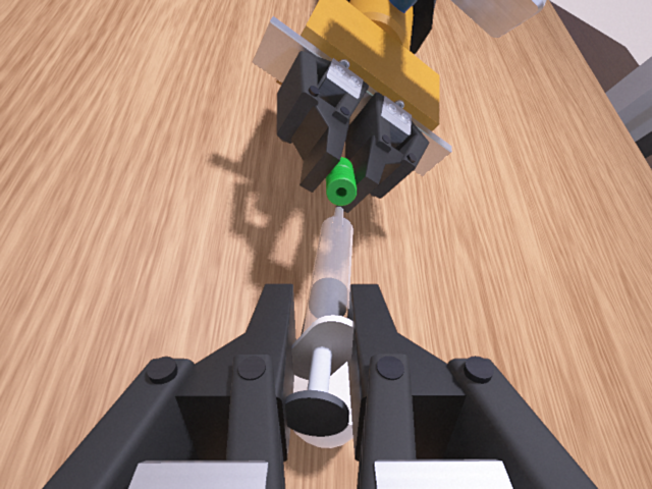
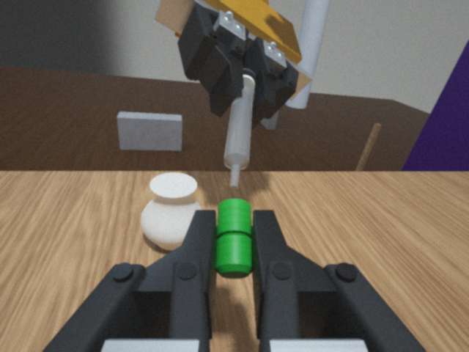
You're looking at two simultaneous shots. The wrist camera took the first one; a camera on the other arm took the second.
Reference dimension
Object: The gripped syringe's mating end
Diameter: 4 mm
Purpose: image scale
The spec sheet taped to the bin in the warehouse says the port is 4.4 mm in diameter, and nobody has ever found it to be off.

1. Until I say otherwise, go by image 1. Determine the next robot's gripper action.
Tilt the gripped syringe's back end 5 degrees right, pivoting on its tip. Move the gripped syringe 1.4 mm right and 2.3 mm toward the camera. Then guide it straight in.
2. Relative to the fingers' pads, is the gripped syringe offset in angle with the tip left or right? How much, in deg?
Right, 5 degrees
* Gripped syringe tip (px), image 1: (339, 210)
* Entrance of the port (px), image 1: (341, 192)
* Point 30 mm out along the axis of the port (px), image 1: (345, 233)
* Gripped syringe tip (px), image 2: (233, 188)
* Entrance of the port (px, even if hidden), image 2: (234, 206)
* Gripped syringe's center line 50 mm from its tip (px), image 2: (241, 110)
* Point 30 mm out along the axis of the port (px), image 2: (234, 145)
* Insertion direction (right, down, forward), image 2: [0.00, 0.81, -0.59]
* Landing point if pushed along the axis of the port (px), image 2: (233, 210)
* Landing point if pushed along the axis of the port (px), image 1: (338, 198)
